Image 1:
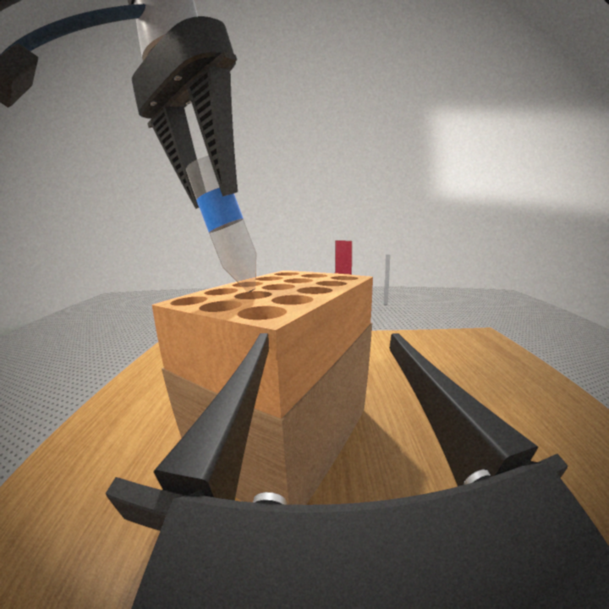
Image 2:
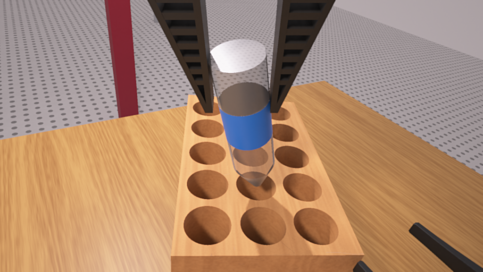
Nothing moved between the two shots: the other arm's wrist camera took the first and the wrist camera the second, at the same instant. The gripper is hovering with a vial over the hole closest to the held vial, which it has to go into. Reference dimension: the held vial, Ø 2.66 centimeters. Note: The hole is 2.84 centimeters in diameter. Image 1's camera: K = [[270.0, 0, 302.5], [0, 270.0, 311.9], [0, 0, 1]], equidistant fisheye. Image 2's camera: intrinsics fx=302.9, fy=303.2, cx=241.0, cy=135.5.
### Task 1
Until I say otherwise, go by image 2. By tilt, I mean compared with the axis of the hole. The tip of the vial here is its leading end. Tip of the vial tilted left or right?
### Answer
Right
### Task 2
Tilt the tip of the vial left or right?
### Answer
Left
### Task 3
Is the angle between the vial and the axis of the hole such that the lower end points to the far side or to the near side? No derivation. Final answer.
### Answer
Far side
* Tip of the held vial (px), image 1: (251, 290)
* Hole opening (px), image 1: (253, 295)
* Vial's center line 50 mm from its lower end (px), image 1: (226, 226)
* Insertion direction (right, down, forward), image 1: [0.01, 0.96, 0.28]
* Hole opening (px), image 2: (256, 185)
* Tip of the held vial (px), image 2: (256, 182)
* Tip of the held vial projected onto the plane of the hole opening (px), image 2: (256, 186)
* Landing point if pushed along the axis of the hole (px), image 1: (251, 295)
